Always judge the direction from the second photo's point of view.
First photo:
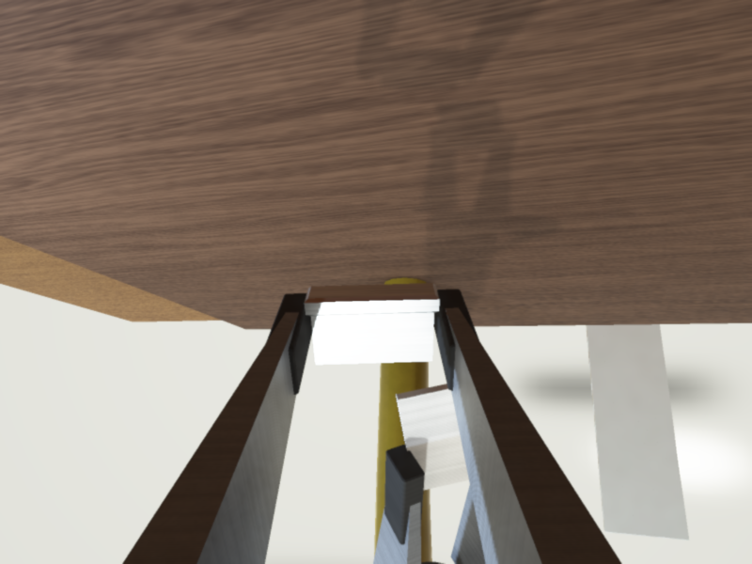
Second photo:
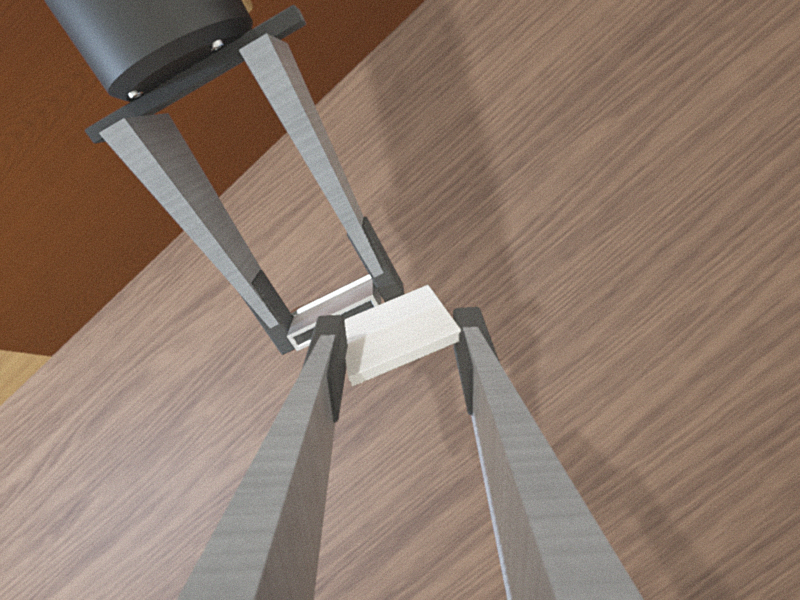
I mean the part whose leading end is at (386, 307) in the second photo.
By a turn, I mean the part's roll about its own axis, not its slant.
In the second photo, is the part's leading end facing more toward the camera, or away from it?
Away

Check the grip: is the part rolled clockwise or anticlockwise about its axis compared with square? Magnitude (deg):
Anticlockwise, 18°

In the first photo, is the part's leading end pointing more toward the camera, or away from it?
Toward

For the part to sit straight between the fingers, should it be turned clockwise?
Yes
